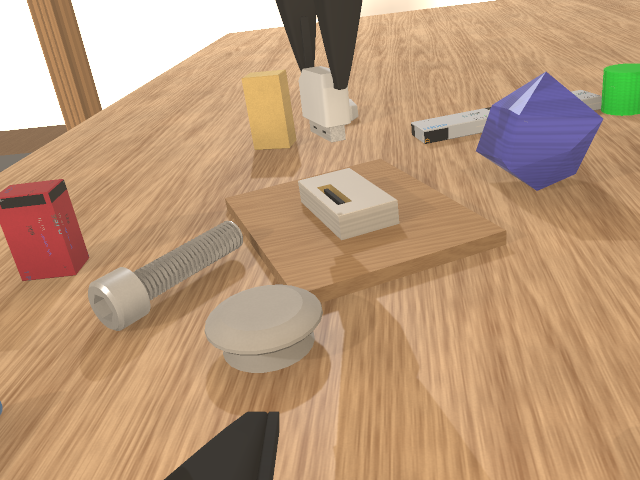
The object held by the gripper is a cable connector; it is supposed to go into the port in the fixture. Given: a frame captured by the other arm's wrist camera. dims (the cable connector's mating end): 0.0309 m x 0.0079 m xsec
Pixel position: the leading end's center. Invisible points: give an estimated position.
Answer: [327, 135]
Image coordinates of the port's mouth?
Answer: [333, 194]
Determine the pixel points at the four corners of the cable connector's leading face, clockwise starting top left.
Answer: [310, 131], [324, 128], [346, 139], [331, 142]
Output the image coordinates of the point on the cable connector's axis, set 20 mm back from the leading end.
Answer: [323, 96]
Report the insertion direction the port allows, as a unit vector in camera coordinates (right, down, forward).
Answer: [0.13, 0.90, 0.43]
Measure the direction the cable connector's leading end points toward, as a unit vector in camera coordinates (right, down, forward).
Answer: [0.10, 0.92, 0.39]
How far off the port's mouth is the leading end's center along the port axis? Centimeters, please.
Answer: 3.2 cm
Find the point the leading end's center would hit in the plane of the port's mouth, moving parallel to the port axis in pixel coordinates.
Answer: [334, 193]
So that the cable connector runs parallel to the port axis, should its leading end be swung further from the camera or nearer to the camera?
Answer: Further
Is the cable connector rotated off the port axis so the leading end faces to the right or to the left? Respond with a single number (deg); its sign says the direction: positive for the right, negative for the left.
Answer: -1
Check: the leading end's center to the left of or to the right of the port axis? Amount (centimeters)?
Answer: Right, 0.1 cm
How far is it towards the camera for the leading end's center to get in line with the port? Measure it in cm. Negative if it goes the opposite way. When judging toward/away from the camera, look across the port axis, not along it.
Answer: 0.1
